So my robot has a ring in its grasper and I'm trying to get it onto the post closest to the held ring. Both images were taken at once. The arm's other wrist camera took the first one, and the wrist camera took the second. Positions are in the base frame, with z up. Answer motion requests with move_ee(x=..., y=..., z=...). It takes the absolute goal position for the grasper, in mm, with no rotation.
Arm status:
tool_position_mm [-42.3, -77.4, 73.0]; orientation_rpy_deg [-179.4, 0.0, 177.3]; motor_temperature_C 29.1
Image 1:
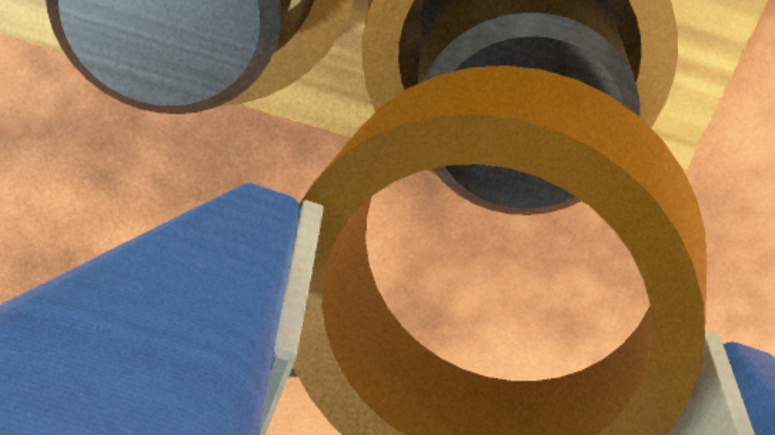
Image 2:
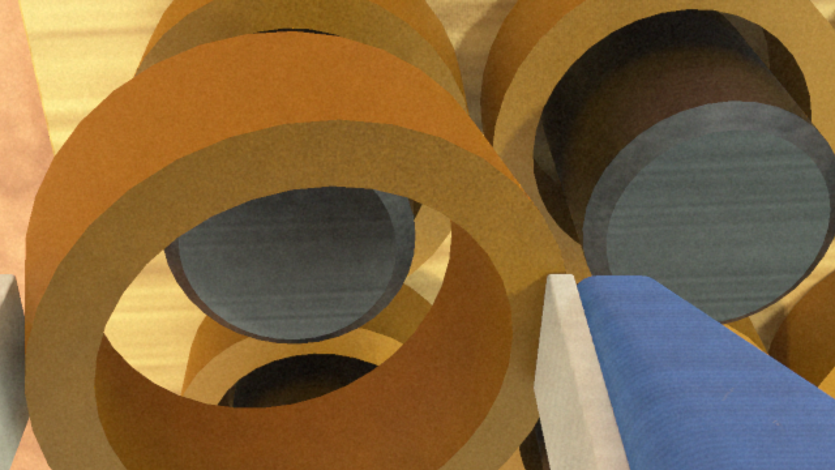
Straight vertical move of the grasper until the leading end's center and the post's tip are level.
move_ee(x=-42.3, y=-77.4, z=57.5)
